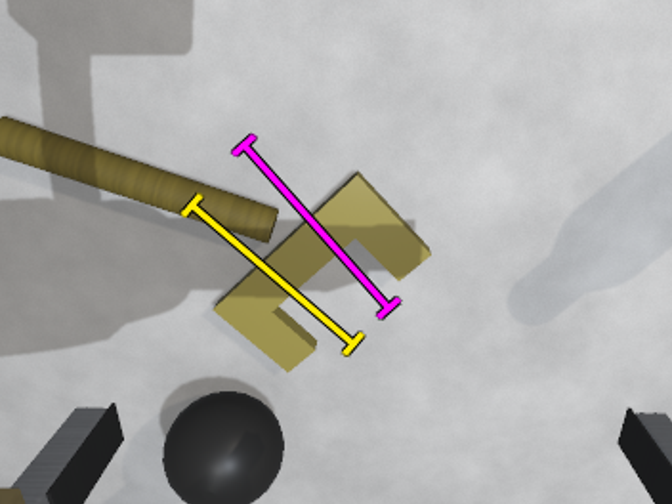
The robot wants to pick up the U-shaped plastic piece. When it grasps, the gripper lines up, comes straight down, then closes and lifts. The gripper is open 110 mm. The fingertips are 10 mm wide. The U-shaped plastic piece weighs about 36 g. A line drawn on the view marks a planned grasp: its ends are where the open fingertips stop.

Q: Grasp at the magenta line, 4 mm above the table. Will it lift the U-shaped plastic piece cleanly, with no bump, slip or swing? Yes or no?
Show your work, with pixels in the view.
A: Open fingertips: (244, 145) and (388, 308)
Way in: clear.
The fingers overlap it by 6 mm from their tips.
Width at the pads: 22 mm
Once gripped, the pads press on it head-on.
Weight: about 36 g
Center of mass: (312, 271), 21 mm horizontally from the middle of where it's gripped
The pads can hold that.
Answer: Yes
